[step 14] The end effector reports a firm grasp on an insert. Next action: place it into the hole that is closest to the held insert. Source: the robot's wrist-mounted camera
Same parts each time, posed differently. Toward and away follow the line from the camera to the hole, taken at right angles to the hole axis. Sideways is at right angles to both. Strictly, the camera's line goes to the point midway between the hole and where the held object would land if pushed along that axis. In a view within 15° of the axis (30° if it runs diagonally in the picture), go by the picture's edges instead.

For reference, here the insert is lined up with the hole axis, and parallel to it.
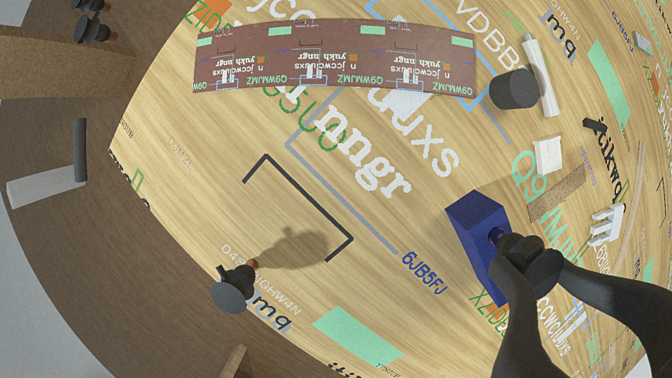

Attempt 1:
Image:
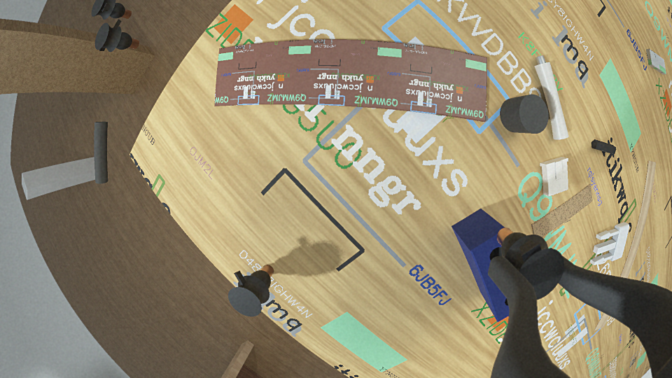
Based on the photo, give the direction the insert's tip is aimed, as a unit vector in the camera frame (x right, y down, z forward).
[0.23, -0.21, 0.95]

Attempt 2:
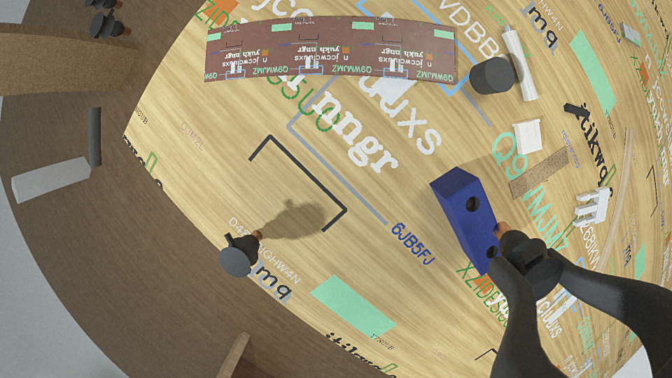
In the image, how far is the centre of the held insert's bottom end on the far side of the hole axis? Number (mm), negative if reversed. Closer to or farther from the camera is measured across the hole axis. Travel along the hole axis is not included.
8.4
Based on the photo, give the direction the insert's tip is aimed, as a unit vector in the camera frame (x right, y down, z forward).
[0.12, -0.37, 0.92]

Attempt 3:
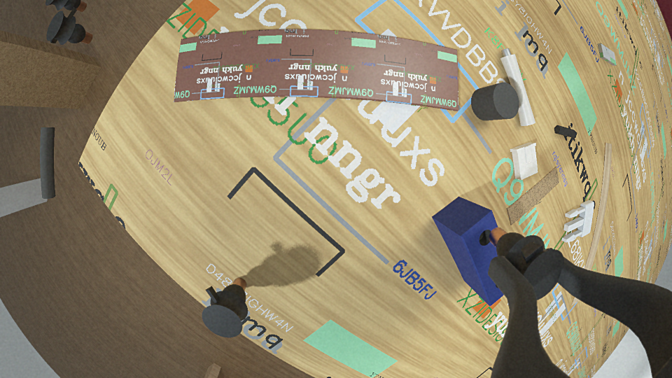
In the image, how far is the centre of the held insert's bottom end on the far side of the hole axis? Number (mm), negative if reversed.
-3.2
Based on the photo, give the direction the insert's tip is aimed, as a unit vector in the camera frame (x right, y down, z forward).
[0.08, -0.23, 0.97]

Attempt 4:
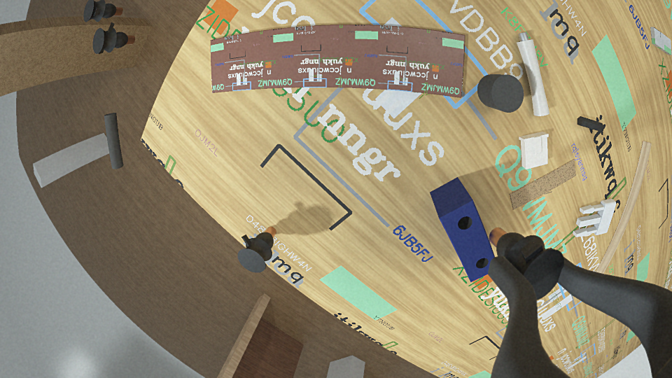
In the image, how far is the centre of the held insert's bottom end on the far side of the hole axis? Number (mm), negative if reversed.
-1.9
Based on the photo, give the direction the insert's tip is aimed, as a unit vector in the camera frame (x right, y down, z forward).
[0.08, -0.23, 0.97]

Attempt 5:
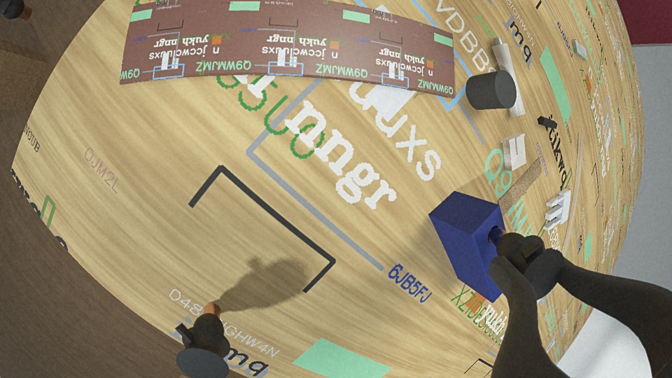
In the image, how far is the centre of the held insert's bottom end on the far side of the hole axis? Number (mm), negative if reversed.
0.0
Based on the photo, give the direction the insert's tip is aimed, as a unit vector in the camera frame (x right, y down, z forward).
[0.08, -0.23, 0.97]

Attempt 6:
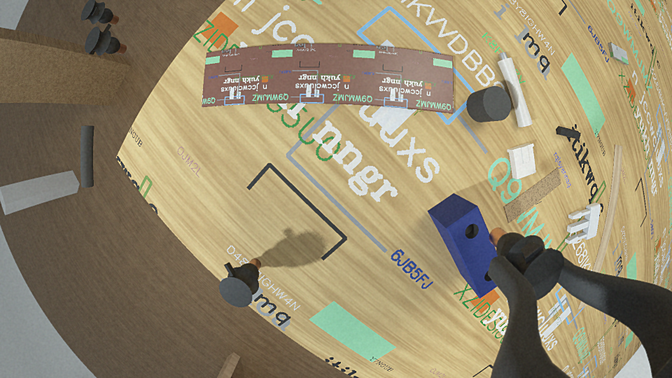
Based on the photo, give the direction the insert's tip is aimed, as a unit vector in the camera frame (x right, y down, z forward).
[0.08, -0.23, 0.97]

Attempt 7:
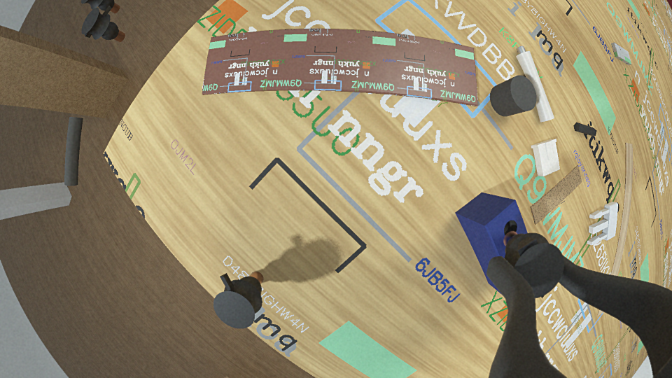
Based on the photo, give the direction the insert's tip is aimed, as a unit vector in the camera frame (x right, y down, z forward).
[0.37, -0.11, 0.92]
